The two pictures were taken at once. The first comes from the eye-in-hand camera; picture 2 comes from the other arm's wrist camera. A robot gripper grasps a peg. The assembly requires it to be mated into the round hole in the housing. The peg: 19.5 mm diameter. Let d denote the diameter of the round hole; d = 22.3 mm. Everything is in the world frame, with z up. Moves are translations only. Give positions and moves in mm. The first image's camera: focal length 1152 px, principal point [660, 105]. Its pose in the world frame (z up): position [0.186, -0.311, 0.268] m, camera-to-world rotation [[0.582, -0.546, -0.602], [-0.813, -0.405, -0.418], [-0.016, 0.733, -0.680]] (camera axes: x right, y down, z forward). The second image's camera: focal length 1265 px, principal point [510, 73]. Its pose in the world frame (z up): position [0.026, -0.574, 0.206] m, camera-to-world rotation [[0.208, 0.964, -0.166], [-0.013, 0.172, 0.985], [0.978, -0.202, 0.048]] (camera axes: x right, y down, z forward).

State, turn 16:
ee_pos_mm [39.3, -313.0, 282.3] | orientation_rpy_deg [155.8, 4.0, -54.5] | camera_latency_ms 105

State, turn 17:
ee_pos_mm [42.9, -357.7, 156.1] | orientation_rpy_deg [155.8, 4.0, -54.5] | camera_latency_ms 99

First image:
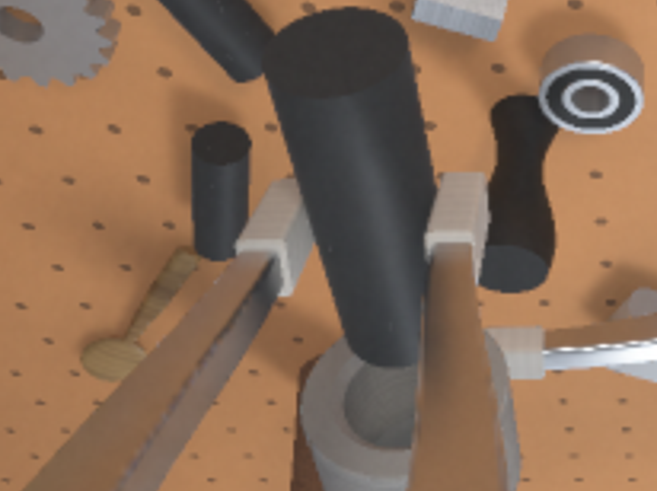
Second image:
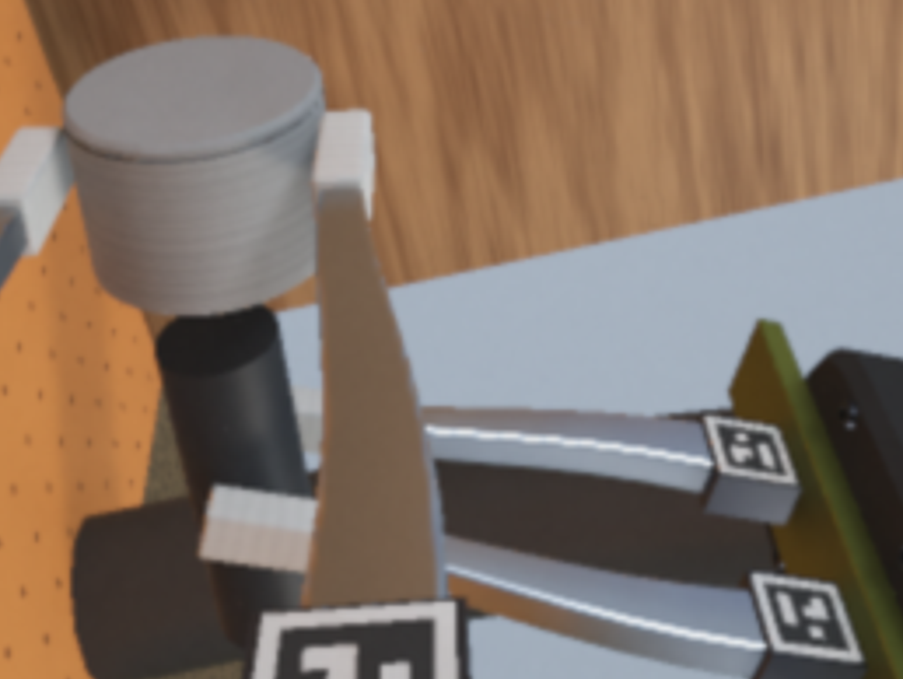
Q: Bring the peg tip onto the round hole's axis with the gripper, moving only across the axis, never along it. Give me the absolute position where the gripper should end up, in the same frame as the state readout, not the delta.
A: [42.3, -356.4, 158.1]

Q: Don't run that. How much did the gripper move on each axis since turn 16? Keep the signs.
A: [3.6, -44.7, -126.2]

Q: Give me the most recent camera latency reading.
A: 99 ms

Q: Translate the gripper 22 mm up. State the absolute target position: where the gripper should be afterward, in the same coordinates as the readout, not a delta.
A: [42.9, -357.7, 178.1]
